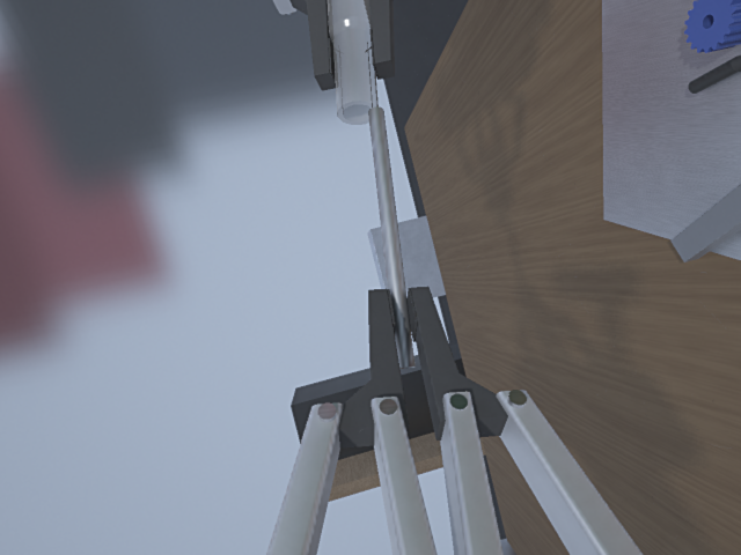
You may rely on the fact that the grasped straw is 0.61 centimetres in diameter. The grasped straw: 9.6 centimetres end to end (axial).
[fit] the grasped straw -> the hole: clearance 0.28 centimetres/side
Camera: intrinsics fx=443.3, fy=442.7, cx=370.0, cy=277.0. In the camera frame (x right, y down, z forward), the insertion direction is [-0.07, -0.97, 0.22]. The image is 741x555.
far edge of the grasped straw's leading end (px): x=376, y=116
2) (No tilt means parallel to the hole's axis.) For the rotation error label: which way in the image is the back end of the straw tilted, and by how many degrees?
Right, 2°
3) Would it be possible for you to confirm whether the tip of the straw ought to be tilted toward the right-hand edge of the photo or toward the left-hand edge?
It ought to be tilted toward the right-hand edge.
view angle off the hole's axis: 57°
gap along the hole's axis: 0.7 mm
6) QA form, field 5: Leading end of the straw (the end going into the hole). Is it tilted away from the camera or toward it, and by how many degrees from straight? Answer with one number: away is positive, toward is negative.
3°
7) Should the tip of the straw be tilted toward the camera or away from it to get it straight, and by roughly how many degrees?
Toward the camera, 3°
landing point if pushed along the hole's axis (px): x=376, y=110
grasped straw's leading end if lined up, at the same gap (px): x=358, y=115
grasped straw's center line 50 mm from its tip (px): x=390, y=234
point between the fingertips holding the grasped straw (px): x=398, y=298
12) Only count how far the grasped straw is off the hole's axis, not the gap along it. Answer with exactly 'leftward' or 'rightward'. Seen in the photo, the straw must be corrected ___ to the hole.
leftward
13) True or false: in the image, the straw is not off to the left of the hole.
True
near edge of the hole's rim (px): x=357, y=104
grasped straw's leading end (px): x=376, y=111
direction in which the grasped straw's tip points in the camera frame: [-0.10, -0.96, 0.27]
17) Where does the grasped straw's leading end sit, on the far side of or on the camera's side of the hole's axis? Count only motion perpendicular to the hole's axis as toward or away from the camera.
camera's side
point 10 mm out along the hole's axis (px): x=359, y=137
